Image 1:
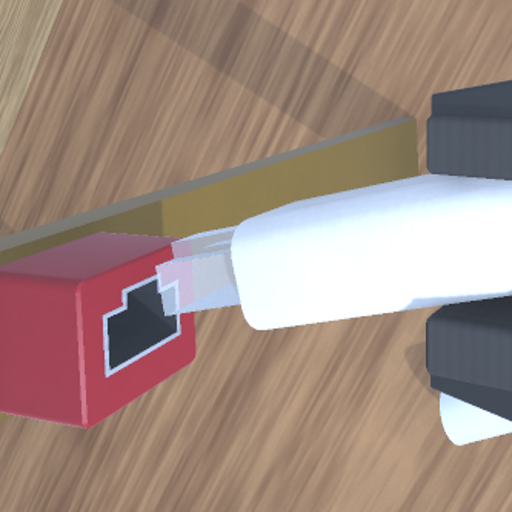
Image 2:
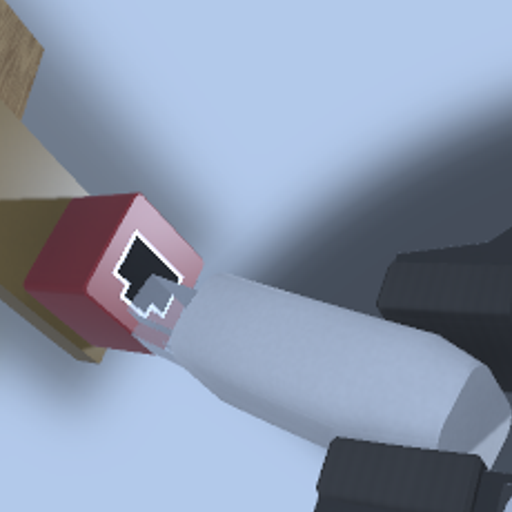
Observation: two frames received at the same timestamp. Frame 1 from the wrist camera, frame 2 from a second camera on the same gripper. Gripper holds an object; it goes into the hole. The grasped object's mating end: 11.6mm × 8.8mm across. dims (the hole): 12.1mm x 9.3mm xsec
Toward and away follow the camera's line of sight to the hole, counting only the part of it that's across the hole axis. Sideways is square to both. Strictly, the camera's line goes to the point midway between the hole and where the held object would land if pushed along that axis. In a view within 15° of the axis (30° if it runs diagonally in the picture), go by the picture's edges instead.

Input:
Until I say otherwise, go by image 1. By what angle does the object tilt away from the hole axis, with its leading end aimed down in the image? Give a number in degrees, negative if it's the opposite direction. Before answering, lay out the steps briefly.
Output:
Leading end at [190, 277]
30 mm back along its center line: [376, 244]
If it were straight, that would be at [382, 295]
The difference has a component of 48.2 px up in the image
At about 8.29 px/mm, that's 48.2 / 8.29 = 5.8 mm
Its back end leans asin(5.8 / 30) = 11° that way, so its leading end points down in the image
=> +11

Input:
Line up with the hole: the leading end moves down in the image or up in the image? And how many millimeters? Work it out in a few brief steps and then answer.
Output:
Leading end at [190, 277], hole at [144, 325]
Gap along the axis ≈ 7.9 mm
Pushed straight in, it lands at [146, 272]
Its miss has a component of 53.3 px up in the image
Scale that way ≈ 7.66 px/mm
Offset = 53.3 / 7.66 = 7.0 mm
=> 7.0 mm down

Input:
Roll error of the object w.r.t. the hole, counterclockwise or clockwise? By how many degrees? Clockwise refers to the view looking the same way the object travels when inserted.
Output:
2° clockwise

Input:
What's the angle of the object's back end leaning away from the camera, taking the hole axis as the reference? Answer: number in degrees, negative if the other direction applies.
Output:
-5
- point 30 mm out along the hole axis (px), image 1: [327, 348]
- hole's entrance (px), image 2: [149, 275]
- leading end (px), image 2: [160, 313]
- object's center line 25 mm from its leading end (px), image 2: [275, 359]
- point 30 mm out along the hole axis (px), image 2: [296, 280]
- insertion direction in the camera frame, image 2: [-0.90, 0.02, 0.44]
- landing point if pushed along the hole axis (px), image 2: [127, 310]

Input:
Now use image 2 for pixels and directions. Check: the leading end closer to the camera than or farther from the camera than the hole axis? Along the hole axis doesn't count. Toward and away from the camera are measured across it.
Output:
closer

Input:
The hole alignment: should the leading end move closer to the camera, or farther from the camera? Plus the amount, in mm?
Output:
4.5 mm farther
